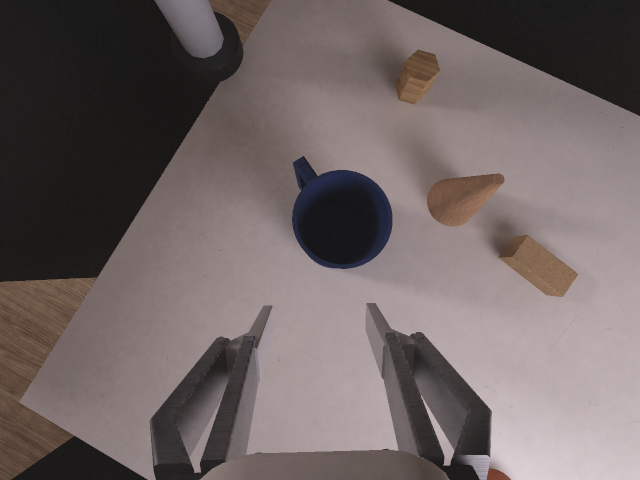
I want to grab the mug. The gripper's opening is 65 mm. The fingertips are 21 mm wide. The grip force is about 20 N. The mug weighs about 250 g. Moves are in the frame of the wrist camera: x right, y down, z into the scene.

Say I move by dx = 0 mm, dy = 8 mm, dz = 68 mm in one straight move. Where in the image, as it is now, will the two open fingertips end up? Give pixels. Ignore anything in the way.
(286, 304) and (352, 302)

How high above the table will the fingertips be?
49 mm

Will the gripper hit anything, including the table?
No

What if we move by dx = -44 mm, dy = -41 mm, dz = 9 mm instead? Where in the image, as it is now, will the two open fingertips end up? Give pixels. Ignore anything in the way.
(217, 259) and (304, 257)

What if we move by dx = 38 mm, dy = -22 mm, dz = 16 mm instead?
(326, 283) and (410, 282)

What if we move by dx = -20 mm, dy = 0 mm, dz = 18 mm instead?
(252, 311) and (335, 309)

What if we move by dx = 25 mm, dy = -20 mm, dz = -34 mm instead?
(306, 303) and (421, 300)

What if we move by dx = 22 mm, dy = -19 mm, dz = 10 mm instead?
(305, 289) and (391, 287)

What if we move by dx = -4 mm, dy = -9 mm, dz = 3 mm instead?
(268, 304) and (358, 302)

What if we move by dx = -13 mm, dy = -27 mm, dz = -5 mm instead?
(253, 282) and (348, 280)

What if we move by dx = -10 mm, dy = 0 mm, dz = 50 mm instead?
(273, 300) and (343, 299)
